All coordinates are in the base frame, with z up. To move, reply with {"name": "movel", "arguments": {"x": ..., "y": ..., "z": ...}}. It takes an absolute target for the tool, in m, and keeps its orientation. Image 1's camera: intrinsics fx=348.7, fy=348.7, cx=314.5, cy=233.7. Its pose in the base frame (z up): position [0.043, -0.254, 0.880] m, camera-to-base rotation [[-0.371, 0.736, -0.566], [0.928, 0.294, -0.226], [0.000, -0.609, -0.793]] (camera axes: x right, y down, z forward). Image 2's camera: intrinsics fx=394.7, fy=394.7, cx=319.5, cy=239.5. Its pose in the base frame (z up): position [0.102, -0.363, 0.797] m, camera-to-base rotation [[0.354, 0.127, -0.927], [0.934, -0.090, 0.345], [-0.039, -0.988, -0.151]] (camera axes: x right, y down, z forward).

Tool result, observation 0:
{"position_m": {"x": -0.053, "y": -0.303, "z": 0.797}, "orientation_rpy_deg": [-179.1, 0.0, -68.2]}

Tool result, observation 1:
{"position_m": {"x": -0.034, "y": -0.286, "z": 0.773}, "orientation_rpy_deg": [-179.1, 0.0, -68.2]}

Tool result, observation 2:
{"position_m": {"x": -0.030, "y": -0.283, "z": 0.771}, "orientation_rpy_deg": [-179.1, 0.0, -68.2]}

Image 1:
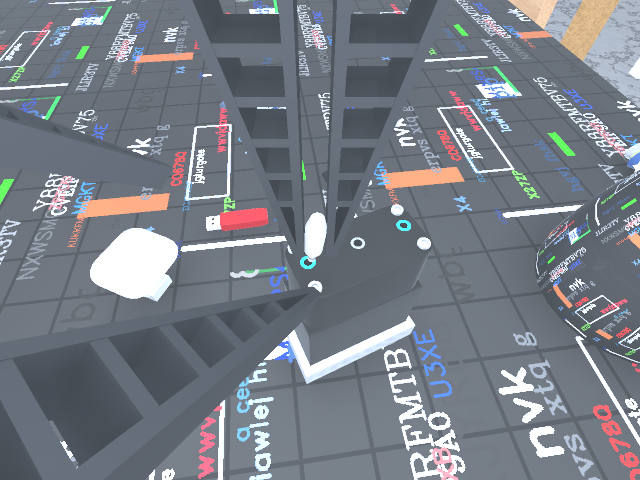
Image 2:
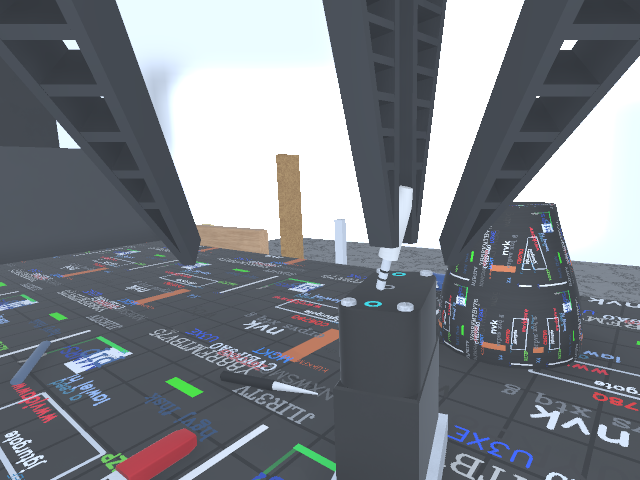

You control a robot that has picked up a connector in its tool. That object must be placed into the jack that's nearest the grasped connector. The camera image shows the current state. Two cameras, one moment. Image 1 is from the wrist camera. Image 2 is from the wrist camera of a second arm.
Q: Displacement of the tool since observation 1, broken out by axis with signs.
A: {"x": 0.004, "y": 0.003, "z": -0.002}

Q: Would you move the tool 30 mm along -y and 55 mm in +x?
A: {"name": "movel", "arguments": {"x": 0.025, "y": -0.313, "z": 0.771}}
